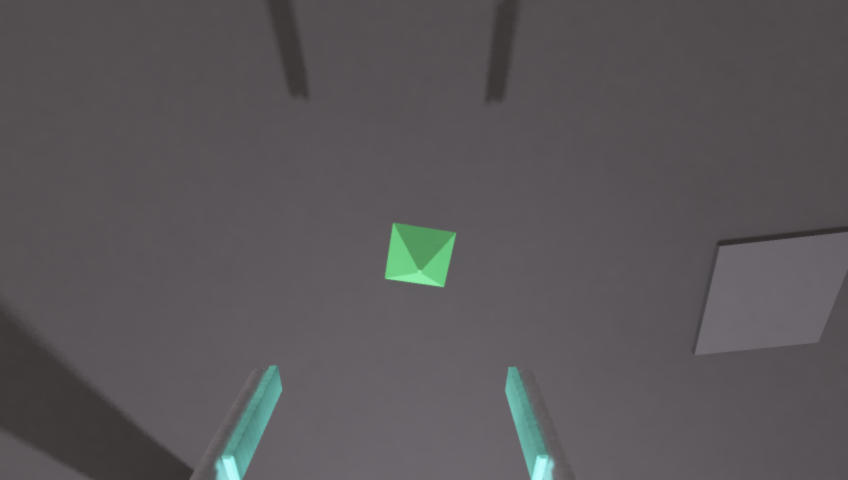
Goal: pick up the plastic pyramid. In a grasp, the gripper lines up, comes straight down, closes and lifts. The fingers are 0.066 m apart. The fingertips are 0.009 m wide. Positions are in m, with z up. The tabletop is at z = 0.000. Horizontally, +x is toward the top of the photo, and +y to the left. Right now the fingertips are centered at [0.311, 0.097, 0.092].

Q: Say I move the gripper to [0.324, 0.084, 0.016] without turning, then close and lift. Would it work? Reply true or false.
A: false
